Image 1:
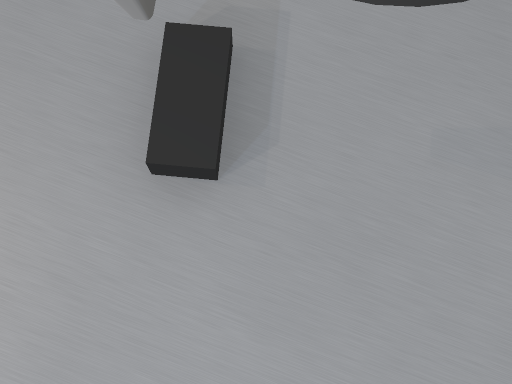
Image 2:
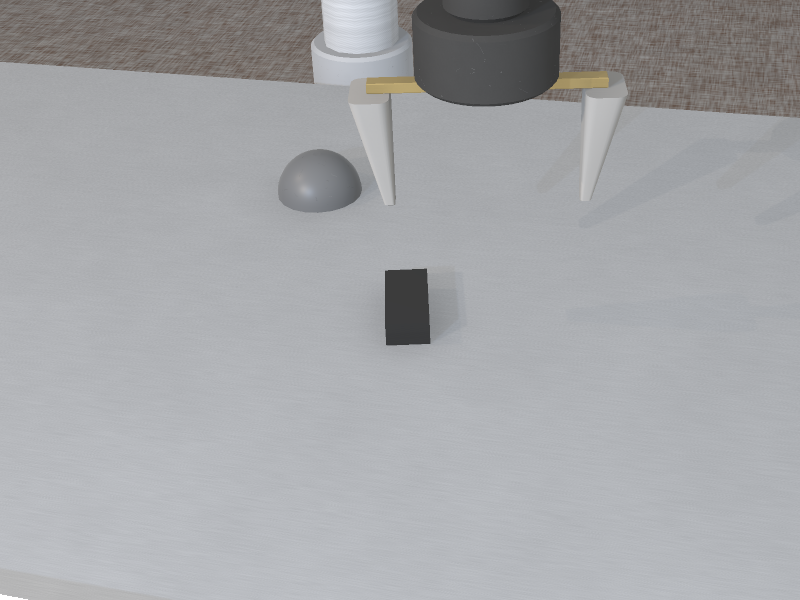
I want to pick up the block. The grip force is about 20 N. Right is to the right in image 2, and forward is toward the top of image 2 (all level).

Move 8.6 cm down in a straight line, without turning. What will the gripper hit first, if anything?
The block
